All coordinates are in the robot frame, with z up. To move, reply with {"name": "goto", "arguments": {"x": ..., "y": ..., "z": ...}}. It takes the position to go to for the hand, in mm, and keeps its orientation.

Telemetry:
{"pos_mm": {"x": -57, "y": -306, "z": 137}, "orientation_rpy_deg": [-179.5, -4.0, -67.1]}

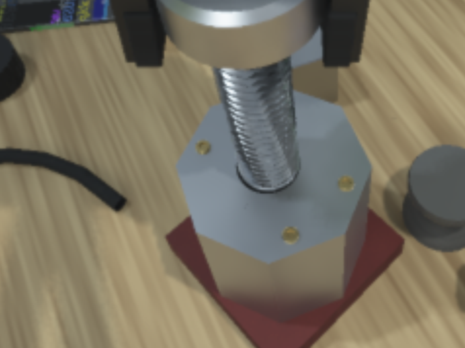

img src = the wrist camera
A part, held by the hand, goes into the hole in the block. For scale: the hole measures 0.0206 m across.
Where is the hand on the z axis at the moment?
137

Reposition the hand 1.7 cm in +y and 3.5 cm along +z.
{"name": "goto", "arguments": {"x": -57, "y": -289, "z": 172}}
